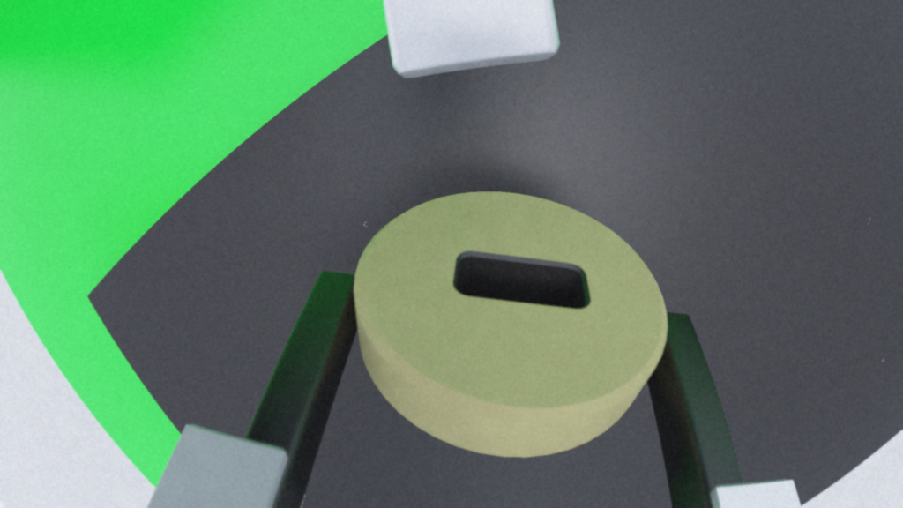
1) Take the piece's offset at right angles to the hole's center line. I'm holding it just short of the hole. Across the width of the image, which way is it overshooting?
To the left.
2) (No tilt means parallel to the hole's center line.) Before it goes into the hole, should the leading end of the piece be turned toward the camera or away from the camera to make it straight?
away
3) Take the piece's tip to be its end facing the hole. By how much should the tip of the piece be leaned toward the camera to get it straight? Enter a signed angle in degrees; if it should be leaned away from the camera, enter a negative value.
-21°
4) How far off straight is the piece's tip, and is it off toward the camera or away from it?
21°, toward the camera
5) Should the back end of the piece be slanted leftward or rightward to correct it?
It should be slanted rightward.
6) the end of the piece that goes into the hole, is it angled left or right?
right
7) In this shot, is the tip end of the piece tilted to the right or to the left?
It's tilted to the right.
